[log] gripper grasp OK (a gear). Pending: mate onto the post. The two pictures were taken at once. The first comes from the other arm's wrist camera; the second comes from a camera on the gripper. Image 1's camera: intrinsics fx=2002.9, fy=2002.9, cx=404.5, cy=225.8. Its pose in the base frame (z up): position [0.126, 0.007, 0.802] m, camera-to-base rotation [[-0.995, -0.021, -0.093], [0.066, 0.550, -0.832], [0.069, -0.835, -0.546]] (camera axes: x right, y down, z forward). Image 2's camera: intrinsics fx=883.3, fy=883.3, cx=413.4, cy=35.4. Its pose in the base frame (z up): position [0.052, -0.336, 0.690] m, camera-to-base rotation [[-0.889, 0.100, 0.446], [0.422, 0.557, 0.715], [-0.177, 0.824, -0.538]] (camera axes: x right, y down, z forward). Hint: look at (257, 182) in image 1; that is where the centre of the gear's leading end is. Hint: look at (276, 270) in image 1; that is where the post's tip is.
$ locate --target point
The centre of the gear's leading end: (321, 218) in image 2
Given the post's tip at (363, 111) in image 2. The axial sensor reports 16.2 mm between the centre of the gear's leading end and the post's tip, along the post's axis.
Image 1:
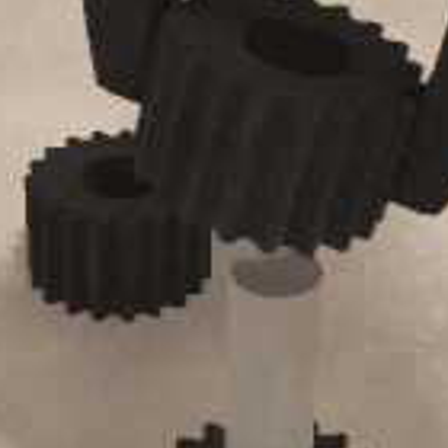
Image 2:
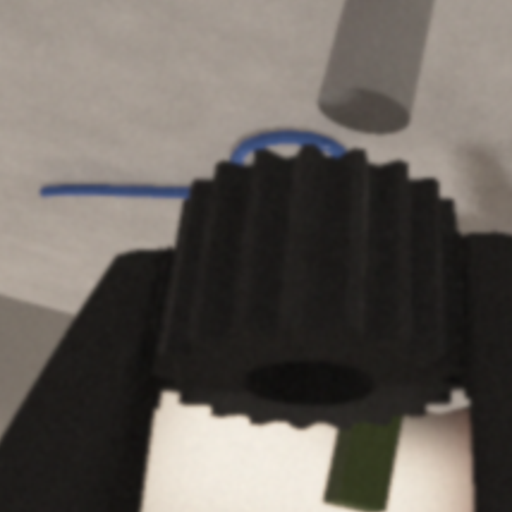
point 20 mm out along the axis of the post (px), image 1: (281, 157)
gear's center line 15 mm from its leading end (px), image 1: (283, 93)
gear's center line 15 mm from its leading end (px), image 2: (314, 323)
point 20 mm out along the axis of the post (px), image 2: (332, 241)
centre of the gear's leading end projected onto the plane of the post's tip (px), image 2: (346, 116)
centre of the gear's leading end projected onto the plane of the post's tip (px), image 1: (254, 273)
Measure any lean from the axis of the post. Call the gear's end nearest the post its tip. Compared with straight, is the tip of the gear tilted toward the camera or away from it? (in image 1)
The tip is tilted 2.0° toward the camera.
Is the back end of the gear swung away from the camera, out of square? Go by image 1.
Yes
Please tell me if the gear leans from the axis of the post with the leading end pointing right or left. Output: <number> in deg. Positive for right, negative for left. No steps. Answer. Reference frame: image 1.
-12.2
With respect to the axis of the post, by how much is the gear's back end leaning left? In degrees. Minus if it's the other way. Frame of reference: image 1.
-12.2
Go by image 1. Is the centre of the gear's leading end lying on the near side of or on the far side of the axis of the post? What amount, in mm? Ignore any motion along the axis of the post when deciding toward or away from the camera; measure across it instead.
near side, 1 mm
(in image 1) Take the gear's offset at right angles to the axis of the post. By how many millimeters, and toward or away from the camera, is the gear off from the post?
1 mm toward the camera.
